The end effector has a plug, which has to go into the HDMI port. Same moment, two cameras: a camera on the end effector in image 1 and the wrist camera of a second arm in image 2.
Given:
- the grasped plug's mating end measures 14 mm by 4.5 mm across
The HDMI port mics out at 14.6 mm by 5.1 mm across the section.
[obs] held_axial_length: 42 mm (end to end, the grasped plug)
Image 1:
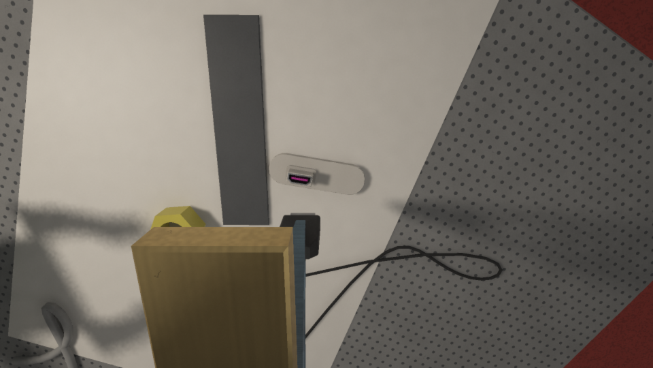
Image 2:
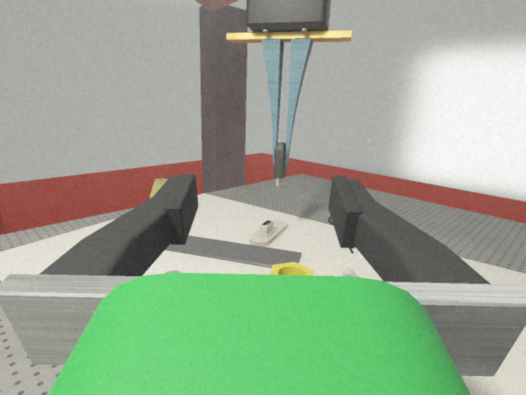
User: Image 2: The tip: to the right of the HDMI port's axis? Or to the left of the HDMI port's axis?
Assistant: right
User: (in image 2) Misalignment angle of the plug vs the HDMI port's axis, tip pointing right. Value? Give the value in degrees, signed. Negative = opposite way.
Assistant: 0
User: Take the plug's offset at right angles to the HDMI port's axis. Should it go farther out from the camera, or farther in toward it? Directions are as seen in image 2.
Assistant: Farther in toward the camera, 3 mm.
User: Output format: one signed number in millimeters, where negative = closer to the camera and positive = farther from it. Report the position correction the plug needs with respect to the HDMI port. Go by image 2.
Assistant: -3
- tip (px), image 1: (303, 216)
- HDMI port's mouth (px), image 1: (299, 179)
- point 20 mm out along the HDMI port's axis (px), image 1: (296, 188)
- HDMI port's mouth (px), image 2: (267, 222)
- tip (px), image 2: (279, 184)
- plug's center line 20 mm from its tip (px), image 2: (280, 165)
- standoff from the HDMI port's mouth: 41 mm
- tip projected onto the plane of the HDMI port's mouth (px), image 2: (277, 222)
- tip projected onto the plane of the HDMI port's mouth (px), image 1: (308, 193)
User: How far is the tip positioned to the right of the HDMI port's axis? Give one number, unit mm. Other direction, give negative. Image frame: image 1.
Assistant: 8
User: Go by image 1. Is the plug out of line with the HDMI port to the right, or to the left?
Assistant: right
